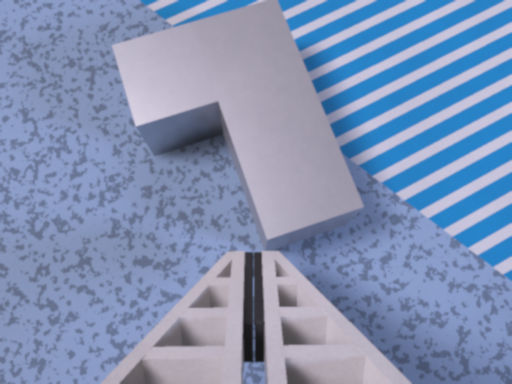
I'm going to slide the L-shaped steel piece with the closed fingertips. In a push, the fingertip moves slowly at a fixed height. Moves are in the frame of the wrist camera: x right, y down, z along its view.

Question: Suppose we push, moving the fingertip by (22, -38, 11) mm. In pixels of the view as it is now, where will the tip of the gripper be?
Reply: (324, 140)

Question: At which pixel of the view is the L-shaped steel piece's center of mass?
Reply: (244, 117)

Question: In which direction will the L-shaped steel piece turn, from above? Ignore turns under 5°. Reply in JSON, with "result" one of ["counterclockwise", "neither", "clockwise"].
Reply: {"result": "counterclockwise"}

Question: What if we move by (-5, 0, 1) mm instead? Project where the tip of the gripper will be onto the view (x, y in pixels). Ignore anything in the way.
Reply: (235, 268)
